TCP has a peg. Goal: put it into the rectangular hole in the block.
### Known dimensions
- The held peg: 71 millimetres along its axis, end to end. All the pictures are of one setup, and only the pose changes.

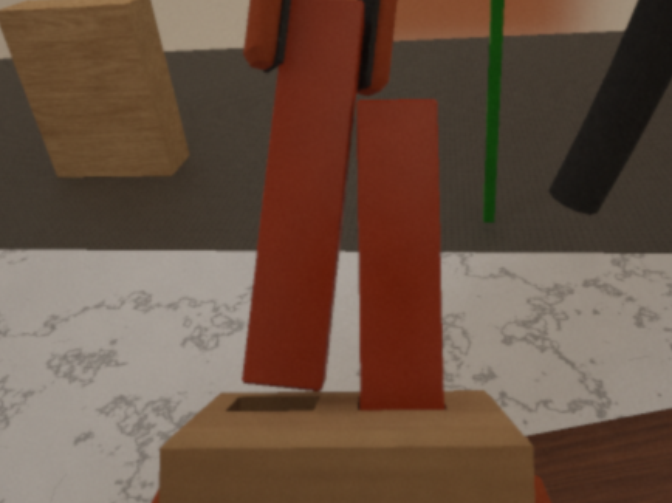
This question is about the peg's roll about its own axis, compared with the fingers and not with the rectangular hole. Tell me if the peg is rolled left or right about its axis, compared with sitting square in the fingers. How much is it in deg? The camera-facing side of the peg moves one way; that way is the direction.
29° left

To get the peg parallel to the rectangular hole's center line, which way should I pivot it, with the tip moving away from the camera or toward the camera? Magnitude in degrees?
1° toward

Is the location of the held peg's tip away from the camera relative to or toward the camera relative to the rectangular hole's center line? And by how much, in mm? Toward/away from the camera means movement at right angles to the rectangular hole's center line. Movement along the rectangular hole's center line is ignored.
2.2 mm away

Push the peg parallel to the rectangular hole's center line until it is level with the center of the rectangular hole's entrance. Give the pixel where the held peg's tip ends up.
(285, 399)

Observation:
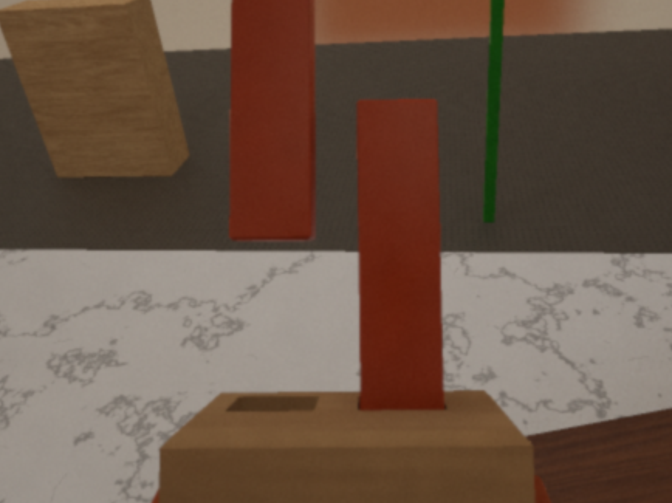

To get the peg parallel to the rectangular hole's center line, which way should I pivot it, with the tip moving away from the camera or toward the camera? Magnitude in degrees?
0°

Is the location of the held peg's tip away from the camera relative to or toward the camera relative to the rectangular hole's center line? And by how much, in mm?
0.0 mm

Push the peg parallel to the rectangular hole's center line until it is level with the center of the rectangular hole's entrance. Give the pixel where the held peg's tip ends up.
(274, 403)

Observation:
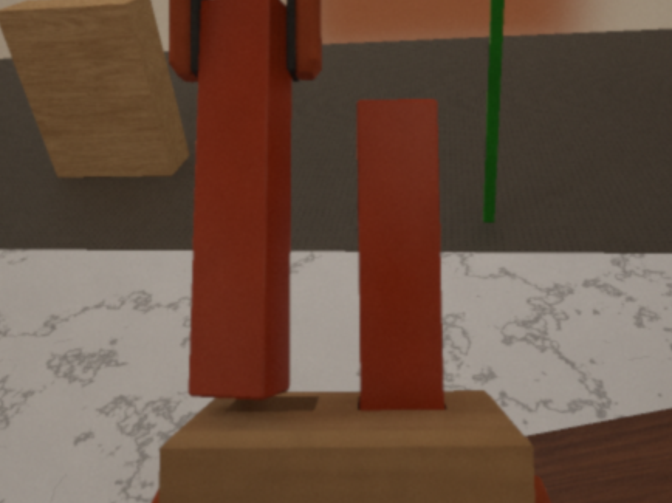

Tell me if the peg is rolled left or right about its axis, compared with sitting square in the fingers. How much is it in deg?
18° left

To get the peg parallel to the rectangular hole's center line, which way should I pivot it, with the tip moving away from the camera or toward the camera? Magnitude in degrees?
4° away

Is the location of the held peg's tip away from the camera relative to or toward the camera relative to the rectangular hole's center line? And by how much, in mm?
3.9 mm toward

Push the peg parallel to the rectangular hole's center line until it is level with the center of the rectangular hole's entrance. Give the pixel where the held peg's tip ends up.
(239, 411)

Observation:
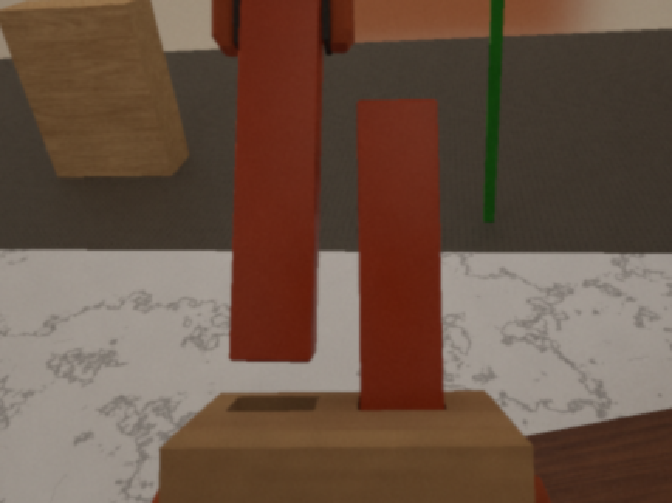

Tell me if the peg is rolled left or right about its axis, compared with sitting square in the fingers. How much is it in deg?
0°

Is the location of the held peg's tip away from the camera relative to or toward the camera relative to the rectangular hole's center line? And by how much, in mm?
0.0 mm

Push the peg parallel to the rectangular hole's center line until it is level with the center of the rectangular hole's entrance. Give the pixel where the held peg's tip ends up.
(274, 403)
